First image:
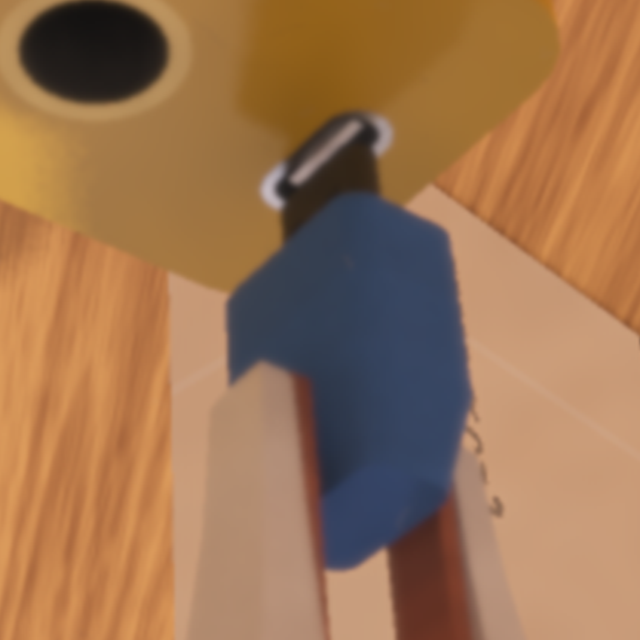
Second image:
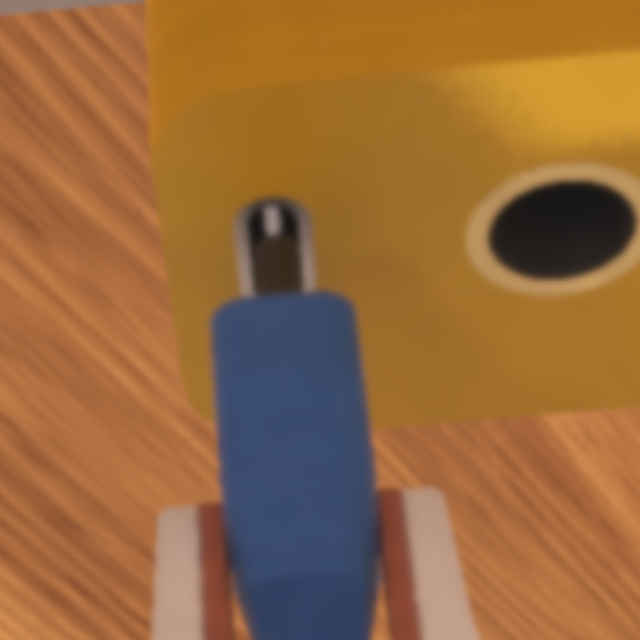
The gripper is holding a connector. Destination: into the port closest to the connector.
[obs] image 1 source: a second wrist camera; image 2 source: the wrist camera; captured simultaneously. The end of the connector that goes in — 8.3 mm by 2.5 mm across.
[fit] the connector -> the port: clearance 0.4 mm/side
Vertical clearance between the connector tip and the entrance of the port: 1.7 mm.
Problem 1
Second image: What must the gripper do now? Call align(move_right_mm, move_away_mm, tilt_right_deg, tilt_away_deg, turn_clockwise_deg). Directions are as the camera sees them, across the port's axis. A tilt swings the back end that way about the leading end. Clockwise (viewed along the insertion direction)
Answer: align(-0.1, -0.1, 0, 0, 0)
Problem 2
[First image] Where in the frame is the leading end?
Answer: [327, 180]
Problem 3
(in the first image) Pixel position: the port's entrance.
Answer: [326, 162]
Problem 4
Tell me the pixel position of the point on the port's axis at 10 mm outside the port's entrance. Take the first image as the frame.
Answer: [337, 285]
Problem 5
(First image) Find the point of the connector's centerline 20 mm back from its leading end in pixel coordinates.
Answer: [351, 447]
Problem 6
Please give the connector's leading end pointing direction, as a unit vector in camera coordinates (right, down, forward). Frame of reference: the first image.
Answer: [-0.02, -0.70, 0.71]
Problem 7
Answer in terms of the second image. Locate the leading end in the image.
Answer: [279, 277]
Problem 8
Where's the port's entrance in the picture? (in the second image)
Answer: [275, 255]
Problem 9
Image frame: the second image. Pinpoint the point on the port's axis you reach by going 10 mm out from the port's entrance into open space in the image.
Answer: [287, 382]
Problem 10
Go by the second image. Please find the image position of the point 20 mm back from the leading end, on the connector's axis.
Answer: [304, 552]
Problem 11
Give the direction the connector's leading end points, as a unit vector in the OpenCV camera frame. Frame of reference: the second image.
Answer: [-0.02, -0.70, 0.71]
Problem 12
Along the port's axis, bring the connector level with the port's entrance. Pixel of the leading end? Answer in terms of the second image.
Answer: [277, 256]
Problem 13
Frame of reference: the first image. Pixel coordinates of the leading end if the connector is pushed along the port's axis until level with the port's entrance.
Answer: [325, 160]
